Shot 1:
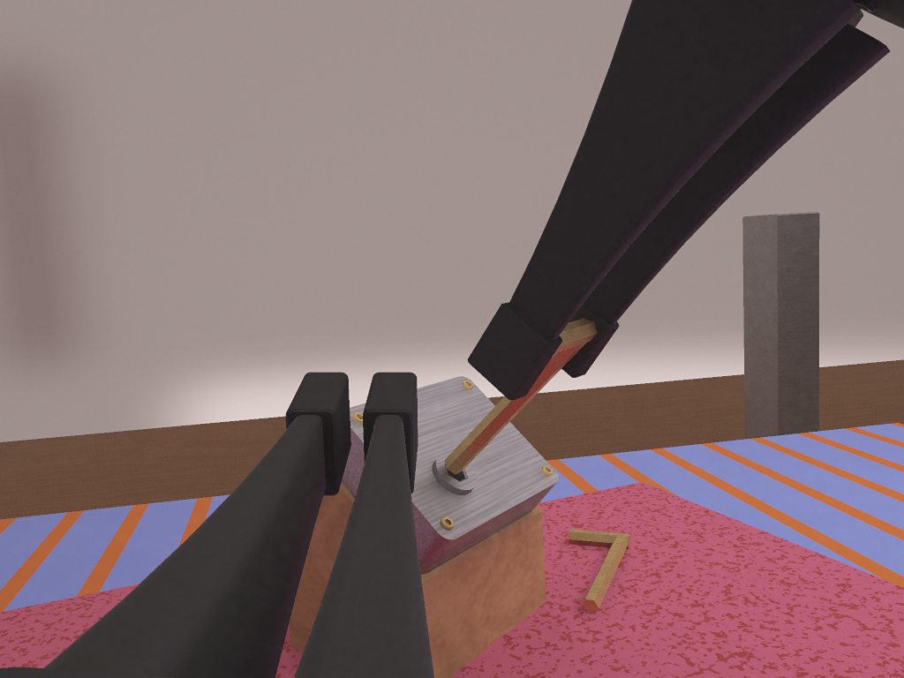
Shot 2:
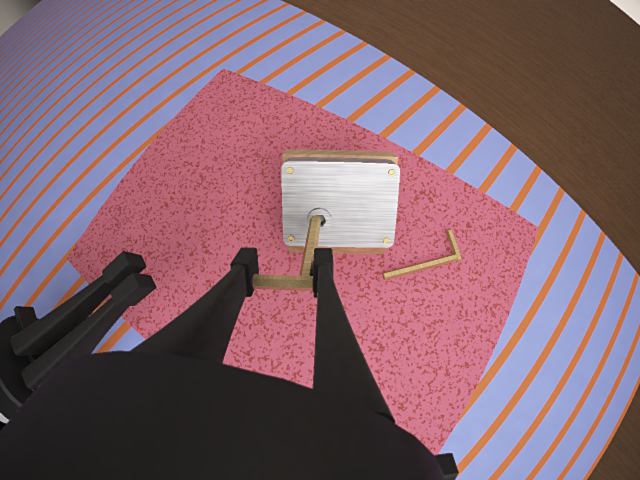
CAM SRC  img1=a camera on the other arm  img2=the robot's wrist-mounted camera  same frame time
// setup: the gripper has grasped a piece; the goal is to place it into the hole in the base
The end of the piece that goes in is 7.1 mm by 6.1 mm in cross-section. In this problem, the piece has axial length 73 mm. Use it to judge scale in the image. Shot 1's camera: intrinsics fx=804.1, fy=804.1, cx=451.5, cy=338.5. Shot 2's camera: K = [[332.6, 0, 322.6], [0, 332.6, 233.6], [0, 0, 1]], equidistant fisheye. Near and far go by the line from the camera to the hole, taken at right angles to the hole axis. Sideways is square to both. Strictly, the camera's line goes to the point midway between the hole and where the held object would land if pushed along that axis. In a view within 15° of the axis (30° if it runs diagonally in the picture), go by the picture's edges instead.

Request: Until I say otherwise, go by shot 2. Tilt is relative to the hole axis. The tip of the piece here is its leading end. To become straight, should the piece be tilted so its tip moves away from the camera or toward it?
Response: It should be tilted so its tip moves away from the camera.
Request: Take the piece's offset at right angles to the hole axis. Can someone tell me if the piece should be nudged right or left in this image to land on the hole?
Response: It should be nudged right.
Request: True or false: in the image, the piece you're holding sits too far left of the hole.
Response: True
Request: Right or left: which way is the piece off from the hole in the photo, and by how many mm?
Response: Left, 2 mm
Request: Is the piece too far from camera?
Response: No
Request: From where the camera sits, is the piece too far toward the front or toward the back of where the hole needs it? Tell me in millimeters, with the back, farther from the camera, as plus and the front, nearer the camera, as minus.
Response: -1 mm
